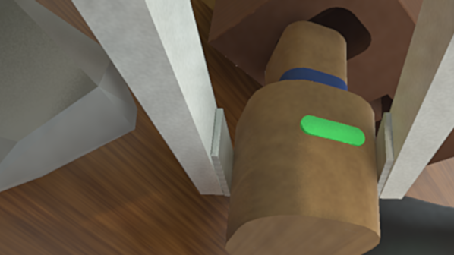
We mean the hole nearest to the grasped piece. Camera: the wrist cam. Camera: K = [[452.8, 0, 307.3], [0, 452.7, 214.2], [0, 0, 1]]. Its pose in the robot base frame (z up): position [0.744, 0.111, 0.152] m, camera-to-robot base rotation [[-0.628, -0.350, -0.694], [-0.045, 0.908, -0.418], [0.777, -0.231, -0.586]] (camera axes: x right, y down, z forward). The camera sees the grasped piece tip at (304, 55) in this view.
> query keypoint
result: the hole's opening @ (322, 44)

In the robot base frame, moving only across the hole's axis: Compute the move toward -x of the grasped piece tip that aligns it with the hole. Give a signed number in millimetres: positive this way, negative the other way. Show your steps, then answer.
Move to the right ≈ 5.8 mm, along [-0.65, 0.00, 0.76]
Move away from the viewer ≈ -4.4 mm, along [-0.76, 0.00, -0.65]
x: 5.8 × -0.65 + -4.4 × -0.76 = -0.4 mm
Answer: +0.4
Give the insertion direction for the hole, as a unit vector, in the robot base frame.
[0.00, -1.00, 0.00]
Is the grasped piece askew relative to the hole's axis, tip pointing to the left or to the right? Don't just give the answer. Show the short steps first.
Tip at (304, 55)
50 mm back along its center line: (301, 191)
If it were straight, that would be at (296, 188)
The difference has a component of 5.3 px to the right
At about 3.47 px/mm, that's 5.3 / 3.47 = 1.5 mm
Its tail end leans asin(1.5 / 50) = 2° that way, so its tip points to the left
Answer: left
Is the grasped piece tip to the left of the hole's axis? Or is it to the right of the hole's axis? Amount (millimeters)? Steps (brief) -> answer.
Tip at (304, 55), hole at (322, 44)
Gap along the axis ≈ 0.8 mm
Pushed straight in, it lands at (304, 53)
Its miss has a component of 17.6 px to the left
Scale that way ≈ 3.04 px/mm
Offset = 17.6 / 3.04 = 5.8 mm
Answer: 5.8 mm left
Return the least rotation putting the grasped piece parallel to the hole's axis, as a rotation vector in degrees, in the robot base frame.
[0, 0, -3]
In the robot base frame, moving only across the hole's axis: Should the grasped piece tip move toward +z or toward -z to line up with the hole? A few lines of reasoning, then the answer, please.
Move to the right ≈ 5.8 mm, along [-0.65, 0.00, 0.76]
Move away from the viewer ≈ -4.4 mm, along [-0.76, 0.00, -0.65]
z: 5.8 × 0.76 + -4.4 × -0.65 = 7.3 mm
Answer: +z
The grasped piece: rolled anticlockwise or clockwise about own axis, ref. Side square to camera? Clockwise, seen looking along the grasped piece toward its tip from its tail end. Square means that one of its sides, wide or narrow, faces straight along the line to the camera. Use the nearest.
clockwise
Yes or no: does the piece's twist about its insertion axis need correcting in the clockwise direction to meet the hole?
Yes
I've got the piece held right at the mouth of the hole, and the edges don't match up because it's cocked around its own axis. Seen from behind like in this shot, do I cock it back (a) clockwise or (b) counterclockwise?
a
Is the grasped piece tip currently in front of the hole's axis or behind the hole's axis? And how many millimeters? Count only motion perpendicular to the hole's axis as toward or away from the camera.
4.4 mm behind
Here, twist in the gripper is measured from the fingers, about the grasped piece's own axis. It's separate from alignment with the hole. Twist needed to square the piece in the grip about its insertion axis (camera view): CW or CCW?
CCW
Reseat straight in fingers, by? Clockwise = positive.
-22°
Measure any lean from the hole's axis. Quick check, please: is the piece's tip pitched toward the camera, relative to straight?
Yes
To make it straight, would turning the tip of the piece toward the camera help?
No
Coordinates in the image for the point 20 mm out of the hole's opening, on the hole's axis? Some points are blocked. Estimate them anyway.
(320, 93)
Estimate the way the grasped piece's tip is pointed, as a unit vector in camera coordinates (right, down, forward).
[0.01, -0.92, 0.38]
